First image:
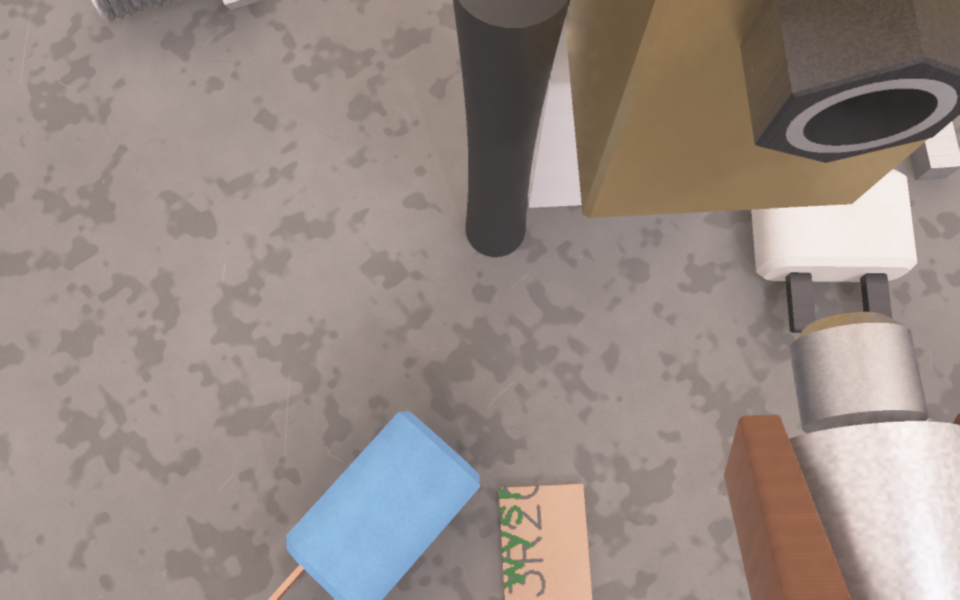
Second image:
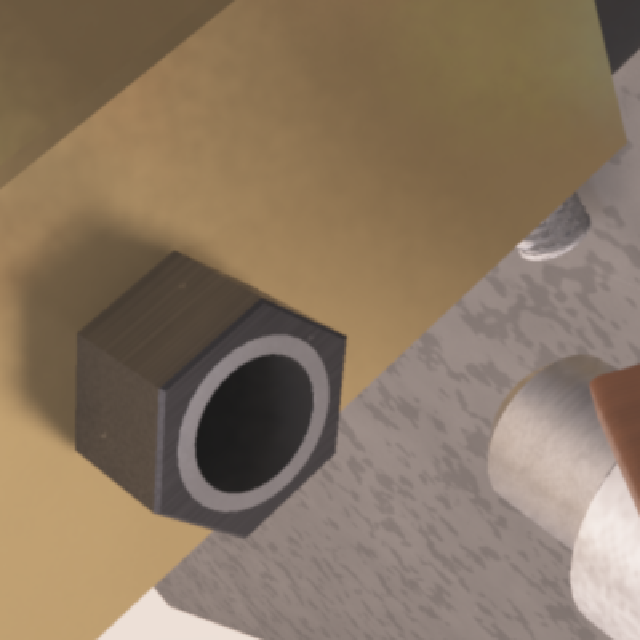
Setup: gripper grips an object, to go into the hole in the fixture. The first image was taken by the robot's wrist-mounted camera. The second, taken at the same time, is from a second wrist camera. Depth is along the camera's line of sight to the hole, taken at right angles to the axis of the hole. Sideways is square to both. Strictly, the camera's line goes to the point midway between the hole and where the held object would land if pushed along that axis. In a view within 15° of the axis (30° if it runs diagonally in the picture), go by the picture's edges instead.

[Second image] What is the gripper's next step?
Tilt the object's back end 6° toward the top of the picture, pivoting on its tip. Move the object 12.4 mm toward the bottom of the picture and 5.9 mm nearer to the camera. Then push it straight in.
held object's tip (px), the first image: (845, 325)
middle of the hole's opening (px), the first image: (868, 118)
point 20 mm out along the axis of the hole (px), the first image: (901, 293)
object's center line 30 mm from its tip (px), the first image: (894, 588)
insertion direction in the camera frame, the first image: [-0.05, -0.97, 0.25]
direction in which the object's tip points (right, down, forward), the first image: [-0.02, -0.94, 0.35]
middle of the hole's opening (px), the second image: (255, 424)
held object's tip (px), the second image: (534, 417)
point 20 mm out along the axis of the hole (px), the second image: (416, 529)
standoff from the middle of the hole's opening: 20.2 mm
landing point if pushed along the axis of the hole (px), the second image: (360, 328)
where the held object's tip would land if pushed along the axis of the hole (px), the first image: (819, 169)
